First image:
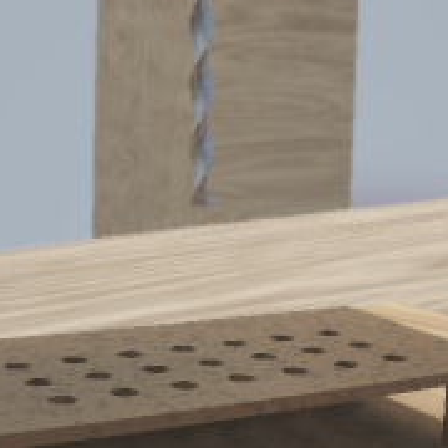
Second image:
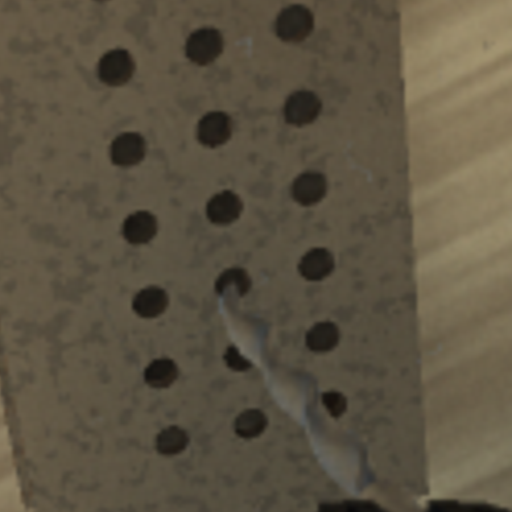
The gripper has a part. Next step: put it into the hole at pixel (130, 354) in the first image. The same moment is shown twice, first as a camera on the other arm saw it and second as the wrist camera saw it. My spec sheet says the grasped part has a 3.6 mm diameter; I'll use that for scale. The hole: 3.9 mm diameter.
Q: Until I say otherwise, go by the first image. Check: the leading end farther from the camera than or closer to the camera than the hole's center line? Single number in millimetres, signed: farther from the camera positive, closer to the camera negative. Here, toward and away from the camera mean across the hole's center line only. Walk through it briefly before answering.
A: The first image: leading end at (200, 204), hole at (130, 354)
The second image: leading end at (229, 301), hole at (150, 302)
Let g be the gap along the axis, d the offset away from the first image's camera, and s the offset to the right in the first image
s ≈ 9.9 mm
In the first image it looks 22.0 mm out along the axis: 0.97 g + 0.25 d - 0.01 s = 22.0
In the second image it looks 3.6 mm out along the axis: 0.5 g - 0.65 d - 0.57 s = 3.6
Solving: g = 22.1 mm, d = 2.8 mm
Final answer: 2.8
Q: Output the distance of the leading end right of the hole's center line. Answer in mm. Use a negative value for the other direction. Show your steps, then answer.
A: Leading end at (200, 204), hole at (130, 354)
Gap along the axis ≈ 22.1 mm
Pushed straight in, it lands at (197, 351)
Its miss has a component of 66.6 px right
Scale that way ≈ 6.71 px/mm
Offset = 66.6 / 6.71 = 9.9 mm
Final answer: 9.9
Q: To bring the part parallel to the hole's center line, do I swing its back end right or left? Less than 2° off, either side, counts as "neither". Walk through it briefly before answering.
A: Leading end at (200, 204)
20 mm back along its center line: (201, 68)
If it were straight, that would be at (204, 68)
The difference has a component of 3.4 px left
At about 6.9 px/mm, that's 3.4 / 6.9 = 0.5 mm
Its back end leans asin(0.5 / 20) = 1° that way, so its leading end points right
Final answer: neither
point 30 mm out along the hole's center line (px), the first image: (133, 151)
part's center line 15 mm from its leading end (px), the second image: (294, 386)
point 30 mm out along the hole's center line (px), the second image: (252, 449)
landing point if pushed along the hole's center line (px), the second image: (156, 212)
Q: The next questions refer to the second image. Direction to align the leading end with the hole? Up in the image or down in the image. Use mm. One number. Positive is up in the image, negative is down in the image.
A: -10.3
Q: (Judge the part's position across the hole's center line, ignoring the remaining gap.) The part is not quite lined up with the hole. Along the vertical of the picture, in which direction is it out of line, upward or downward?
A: Upward
